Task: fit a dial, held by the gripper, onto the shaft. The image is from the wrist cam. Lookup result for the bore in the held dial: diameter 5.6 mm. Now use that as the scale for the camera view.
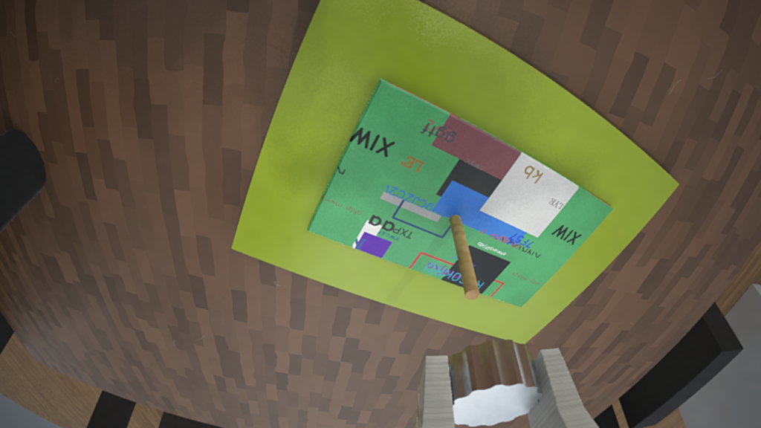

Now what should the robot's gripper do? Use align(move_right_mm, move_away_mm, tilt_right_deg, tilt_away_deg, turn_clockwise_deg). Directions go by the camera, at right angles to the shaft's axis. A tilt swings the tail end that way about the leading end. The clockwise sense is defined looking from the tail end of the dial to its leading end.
align(0.0, 0.0, 0, 0, 0)
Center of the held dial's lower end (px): (486, 365)
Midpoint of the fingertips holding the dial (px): (487, 372)
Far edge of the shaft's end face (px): (473, 299)
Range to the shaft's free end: 13.8 cm
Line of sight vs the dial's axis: 60°
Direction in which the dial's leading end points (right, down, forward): [0.01, -0.58, 0.81]
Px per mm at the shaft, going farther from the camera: 1.8
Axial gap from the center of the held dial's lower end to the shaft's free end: 29.8 mm
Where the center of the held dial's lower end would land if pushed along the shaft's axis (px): (472, 294)
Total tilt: 0°
